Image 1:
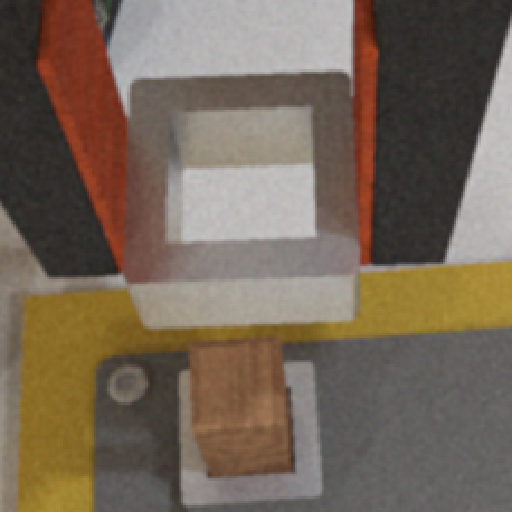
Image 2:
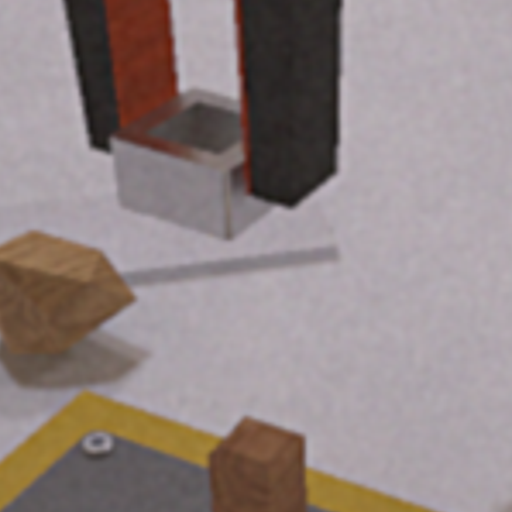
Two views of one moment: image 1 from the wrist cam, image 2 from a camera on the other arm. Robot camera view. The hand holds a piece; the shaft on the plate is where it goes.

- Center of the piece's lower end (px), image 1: (249, 226)
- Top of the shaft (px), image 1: (235, 379)
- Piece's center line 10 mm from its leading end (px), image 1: (241, 181)
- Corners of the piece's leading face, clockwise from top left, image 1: (147, 138), (350, 129), (359, 321), (141, 329)
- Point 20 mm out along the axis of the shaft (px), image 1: (221, 327)
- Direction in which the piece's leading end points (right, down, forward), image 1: [0.03, 0.44, 0.90]
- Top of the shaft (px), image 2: (256, 438)
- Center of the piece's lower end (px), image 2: (213, 195)
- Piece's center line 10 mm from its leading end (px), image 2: (209, 137)
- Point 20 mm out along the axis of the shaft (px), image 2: (251, 345)
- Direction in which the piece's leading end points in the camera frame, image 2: [-0.06, 0.82, 0.57]
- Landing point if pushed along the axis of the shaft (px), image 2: (229, 431)
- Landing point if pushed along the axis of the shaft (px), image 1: (274, 373)
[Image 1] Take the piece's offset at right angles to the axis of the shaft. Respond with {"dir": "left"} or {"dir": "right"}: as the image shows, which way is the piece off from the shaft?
{"dir": "right"}
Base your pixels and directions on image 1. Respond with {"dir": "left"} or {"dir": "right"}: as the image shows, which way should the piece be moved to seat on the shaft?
{"dir": "left"}
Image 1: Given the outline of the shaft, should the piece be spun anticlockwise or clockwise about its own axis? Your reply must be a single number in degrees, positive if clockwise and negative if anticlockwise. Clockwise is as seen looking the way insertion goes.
-2.1
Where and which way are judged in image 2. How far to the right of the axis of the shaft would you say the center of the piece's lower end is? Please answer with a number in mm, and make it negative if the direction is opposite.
-4.5
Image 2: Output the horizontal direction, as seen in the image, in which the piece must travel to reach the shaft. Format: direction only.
right
